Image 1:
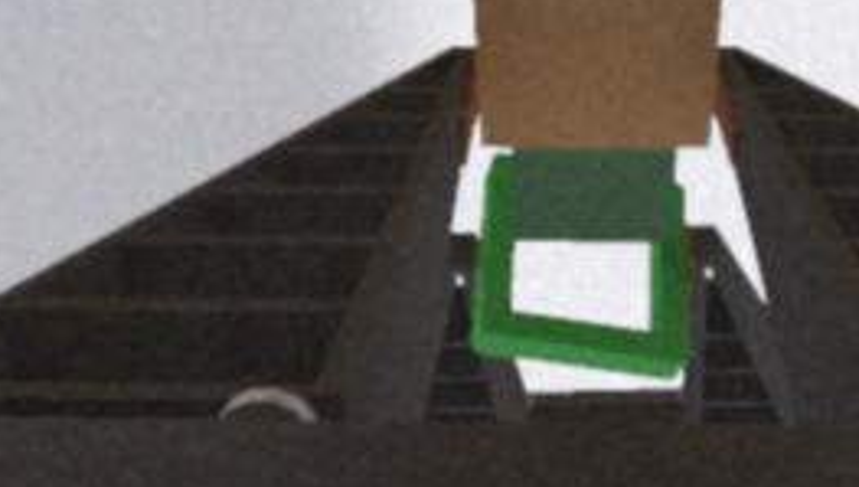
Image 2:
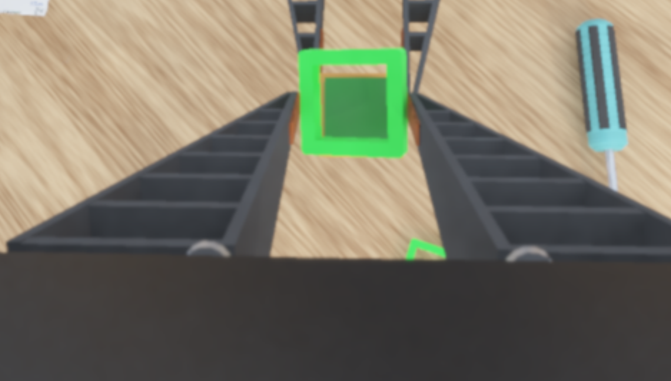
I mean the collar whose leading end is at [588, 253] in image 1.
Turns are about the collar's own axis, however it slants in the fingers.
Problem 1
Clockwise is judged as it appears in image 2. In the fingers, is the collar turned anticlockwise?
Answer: yes

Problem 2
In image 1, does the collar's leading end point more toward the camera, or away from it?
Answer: toward

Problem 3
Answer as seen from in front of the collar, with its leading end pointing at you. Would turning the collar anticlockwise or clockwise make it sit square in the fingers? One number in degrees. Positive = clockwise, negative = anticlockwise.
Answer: -2
